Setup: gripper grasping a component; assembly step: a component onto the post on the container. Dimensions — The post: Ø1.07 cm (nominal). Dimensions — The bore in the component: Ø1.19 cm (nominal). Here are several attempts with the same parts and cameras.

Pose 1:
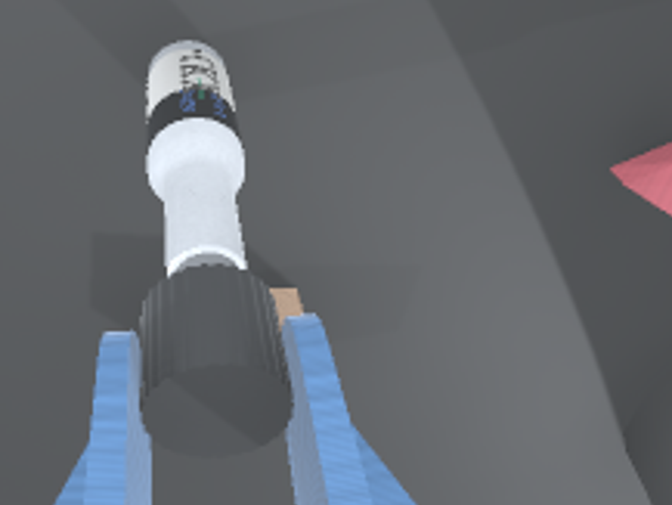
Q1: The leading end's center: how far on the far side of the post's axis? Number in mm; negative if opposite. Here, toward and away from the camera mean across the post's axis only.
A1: -4.4

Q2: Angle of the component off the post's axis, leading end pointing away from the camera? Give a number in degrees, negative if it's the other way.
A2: +2

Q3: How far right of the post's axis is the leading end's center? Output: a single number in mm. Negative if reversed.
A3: -0.2

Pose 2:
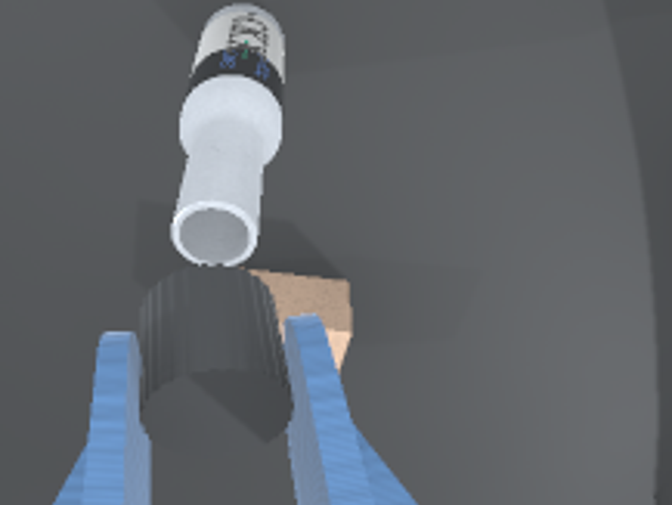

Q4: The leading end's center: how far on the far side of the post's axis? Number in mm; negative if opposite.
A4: +4.1

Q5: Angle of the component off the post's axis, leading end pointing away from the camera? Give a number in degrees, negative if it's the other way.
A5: +1

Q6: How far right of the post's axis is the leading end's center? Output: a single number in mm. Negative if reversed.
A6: +0.7
